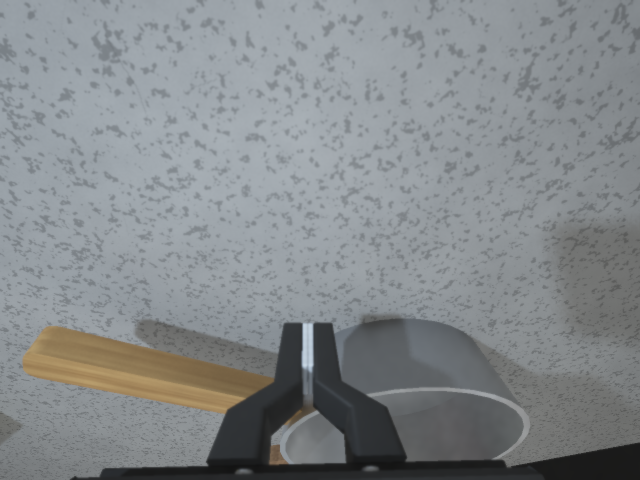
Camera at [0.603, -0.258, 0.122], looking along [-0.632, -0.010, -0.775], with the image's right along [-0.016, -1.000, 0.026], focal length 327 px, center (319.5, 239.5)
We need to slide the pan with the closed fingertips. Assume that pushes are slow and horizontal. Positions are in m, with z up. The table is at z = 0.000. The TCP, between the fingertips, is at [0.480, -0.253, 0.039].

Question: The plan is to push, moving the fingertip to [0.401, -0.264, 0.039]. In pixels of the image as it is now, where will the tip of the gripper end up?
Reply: [332, 416]

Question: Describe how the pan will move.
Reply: It slides, and turns counterclockwise by about 15° (seen from above).
